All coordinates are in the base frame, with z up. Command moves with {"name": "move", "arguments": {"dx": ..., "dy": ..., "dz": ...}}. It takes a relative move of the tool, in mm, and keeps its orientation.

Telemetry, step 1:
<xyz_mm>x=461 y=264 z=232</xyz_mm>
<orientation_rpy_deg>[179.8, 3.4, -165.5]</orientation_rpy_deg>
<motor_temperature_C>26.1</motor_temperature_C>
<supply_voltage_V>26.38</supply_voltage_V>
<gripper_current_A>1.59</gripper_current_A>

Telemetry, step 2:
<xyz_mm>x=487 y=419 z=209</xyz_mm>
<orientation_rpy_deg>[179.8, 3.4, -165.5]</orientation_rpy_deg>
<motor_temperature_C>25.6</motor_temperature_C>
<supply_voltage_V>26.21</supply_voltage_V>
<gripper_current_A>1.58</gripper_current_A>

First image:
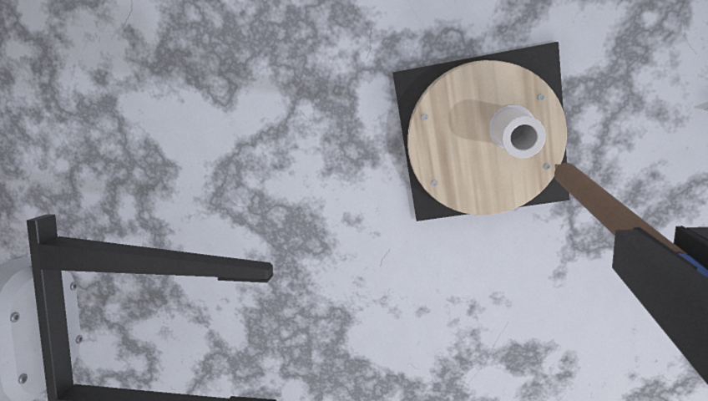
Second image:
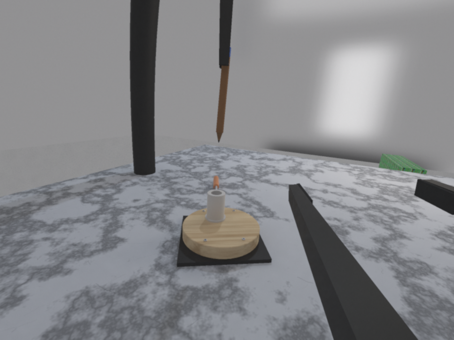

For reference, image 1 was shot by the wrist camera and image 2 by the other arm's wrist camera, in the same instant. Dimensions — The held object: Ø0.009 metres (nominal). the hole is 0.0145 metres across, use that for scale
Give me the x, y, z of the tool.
x=487 y=419 z=209
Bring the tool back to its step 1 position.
{"name": "move", "arguments": {"dx": -26, "dy": -155, "dz": 23}}
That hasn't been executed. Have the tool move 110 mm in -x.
{"name": "move", "arguments": {"dx": -110, "dy": 0, "dz": 0}}
